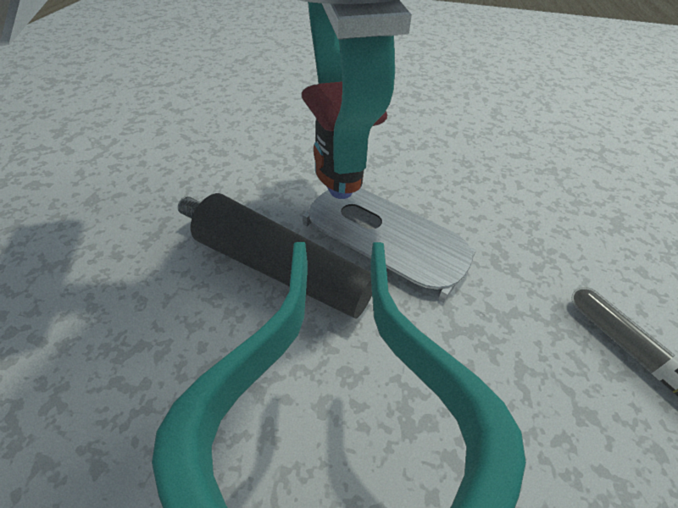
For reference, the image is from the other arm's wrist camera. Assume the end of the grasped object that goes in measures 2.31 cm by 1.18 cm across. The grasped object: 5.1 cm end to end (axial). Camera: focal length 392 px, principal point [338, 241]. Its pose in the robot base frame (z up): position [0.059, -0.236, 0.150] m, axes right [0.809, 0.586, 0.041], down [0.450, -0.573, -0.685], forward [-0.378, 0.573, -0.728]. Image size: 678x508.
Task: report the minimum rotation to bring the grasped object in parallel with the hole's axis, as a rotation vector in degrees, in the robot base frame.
[4, 2, 0]
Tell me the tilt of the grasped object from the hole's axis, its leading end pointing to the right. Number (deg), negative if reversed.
-1
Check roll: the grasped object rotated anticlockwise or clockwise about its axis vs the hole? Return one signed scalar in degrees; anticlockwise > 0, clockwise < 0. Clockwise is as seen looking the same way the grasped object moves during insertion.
-33
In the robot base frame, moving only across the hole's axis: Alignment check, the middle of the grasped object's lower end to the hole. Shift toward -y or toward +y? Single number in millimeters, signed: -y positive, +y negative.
0
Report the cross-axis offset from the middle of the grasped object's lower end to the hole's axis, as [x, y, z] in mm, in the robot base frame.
[16.3, 0.0, 0.0]
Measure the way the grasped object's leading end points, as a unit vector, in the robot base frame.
[0.03, -0.06, -1.00]
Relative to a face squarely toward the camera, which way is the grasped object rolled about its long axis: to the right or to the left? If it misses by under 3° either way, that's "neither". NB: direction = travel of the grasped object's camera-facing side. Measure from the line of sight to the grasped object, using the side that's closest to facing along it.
right
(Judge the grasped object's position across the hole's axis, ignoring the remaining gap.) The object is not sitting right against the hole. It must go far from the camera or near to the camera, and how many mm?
Near to the camera, by 9 mm.
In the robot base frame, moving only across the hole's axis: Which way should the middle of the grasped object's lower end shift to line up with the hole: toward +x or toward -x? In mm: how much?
+x, 16 mm
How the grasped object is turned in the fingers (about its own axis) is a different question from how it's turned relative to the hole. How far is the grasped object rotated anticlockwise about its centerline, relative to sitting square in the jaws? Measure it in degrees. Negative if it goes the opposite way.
10
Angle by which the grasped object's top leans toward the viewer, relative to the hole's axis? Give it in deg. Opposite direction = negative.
-4
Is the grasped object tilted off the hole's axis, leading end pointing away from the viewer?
no
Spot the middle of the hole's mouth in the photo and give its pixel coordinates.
[361, 216]
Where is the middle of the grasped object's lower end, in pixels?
[337, 186]
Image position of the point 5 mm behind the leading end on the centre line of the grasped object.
[337, 178]
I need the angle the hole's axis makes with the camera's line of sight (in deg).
47°
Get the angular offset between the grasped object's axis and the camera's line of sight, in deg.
55°
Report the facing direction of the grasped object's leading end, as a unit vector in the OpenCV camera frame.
[-0.06, 0.73, 0.68]
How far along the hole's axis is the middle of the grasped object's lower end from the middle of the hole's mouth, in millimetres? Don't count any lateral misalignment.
12 mm
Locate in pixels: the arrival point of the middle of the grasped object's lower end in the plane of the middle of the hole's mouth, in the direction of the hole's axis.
[336, 203]
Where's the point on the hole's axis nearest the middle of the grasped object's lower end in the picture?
[363, 199]
